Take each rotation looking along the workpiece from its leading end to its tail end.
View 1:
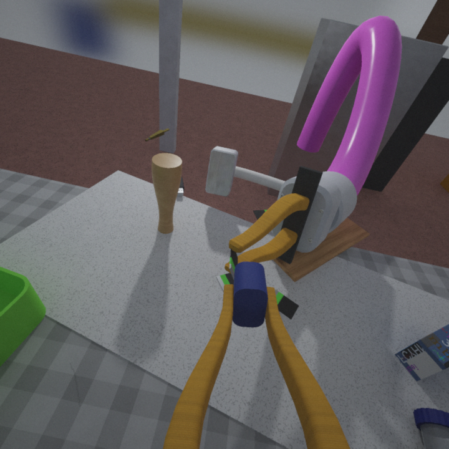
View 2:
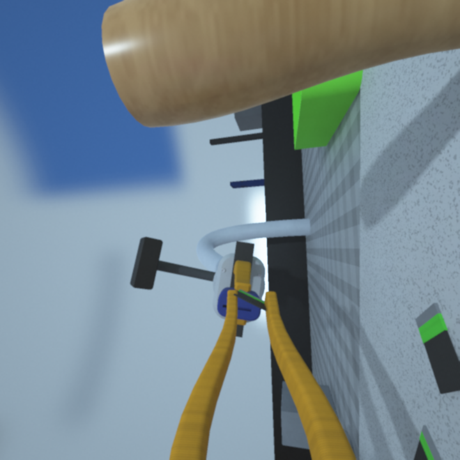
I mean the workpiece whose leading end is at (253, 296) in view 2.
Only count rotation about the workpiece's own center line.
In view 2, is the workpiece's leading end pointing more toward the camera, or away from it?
Away
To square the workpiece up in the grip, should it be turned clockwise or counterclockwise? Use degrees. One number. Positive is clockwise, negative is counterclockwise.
23
